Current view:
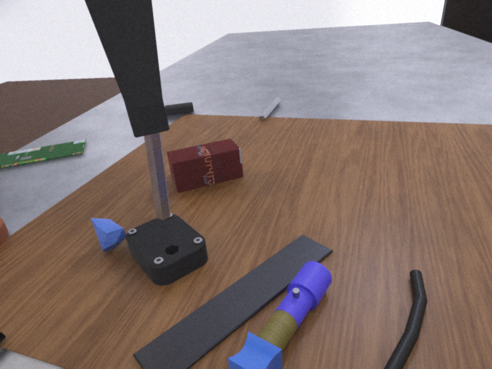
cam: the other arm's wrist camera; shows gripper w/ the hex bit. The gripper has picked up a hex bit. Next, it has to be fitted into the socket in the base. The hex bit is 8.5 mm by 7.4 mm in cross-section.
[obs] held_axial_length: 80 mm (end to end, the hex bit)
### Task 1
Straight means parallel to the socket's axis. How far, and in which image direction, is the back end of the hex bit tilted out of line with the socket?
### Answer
4° to the right

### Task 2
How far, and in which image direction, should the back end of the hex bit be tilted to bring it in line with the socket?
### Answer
4° to the left

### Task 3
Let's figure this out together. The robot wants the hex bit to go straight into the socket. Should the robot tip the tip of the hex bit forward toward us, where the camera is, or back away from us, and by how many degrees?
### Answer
Forward toward us, 8 degrees.

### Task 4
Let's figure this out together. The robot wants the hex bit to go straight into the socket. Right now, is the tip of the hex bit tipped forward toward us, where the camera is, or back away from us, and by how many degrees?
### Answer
Back away from us, 8 degrees.

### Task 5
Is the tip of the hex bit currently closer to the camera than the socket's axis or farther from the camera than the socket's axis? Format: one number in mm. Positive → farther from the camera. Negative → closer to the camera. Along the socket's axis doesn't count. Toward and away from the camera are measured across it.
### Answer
3

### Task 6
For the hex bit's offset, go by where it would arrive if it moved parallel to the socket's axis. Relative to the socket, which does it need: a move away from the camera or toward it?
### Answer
toward

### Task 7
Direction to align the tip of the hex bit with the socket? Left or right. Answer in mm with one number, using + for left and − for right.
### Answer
0
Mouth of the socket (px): (171, 249)
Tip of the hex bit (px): (163, 215)
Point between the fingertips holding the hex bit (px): (149, 127)
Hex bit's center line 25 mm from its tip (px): (158, 179)
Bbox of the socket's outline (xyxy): [164, 245, 178, 254]
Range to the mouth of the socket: 21.6 cm
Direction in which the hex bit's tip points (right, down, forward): [-0.03, 0.82, 0.58]
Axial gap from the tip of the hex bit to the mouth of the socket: 22 mm
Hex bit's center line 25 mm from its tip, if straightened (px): (154, 177)
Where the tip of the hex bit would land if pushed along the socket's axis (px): (170, 246)
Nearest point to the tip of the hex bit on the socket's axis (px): (164, 218)
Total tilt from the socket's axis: 8°
